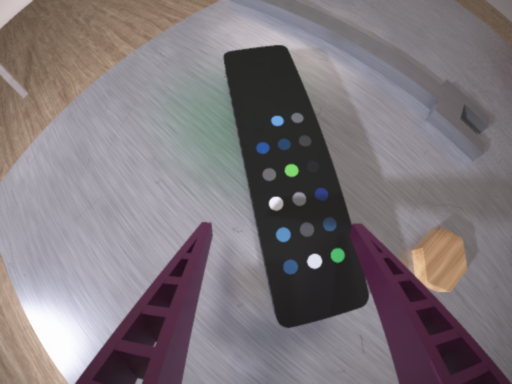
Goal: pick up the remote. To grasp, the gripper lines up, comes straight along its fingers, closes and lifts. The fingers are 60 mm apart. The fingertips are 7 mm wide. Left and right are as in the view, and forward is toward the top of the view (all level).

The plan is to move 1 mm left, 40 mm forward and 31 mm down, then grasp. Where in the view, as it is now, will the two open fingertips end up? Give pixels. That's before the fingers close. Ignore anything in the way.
[222, 171] and [324, 172]

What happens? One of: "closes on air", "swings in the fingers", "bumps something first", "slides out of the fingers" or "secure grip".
bumps something first
